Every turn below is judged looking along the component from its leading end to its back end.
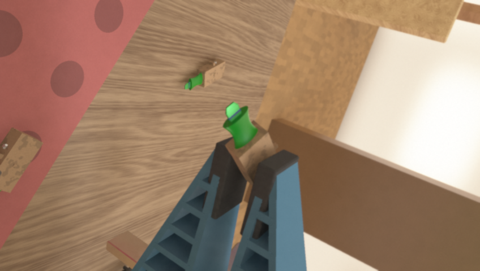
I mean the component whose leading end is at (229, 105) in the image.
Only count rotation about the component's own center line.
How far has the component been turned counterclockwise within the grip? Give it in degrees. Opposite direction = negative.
-17
